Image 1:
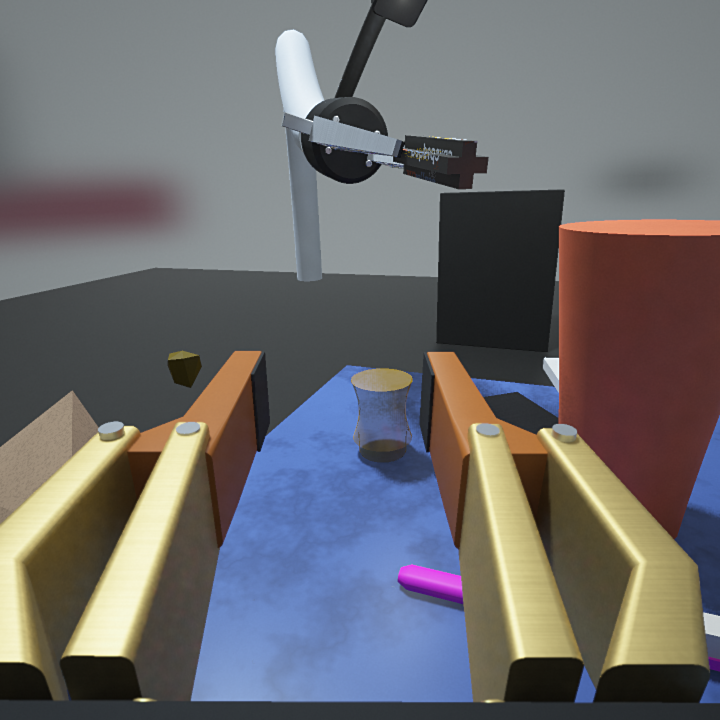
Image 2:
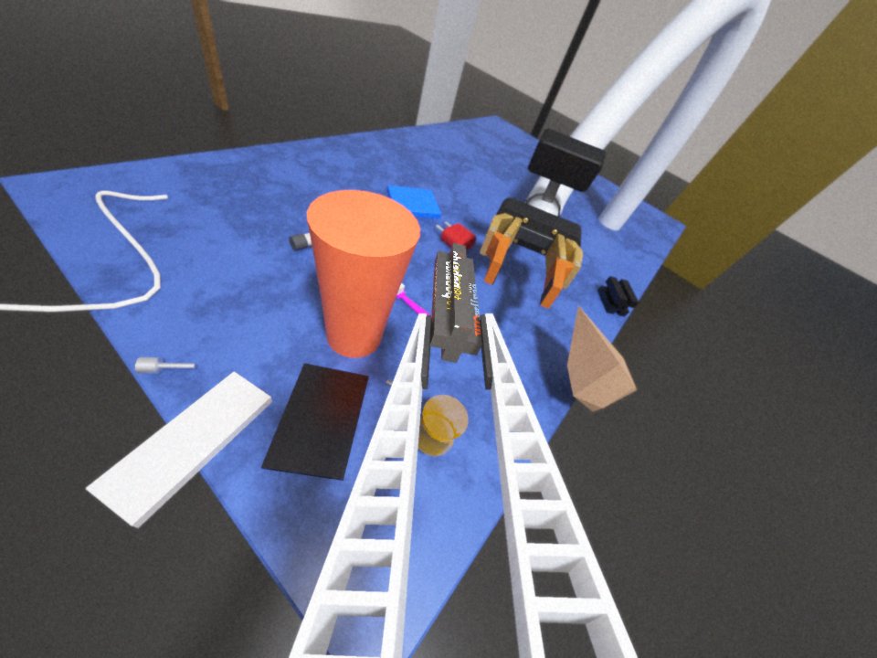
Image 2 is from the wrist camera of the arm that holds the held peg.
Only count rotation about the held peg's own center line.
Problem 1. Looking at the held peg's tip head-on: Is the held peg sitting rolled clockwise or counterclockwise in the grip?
counterclockwise

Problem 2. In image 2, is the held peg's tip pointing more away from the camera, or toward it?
away
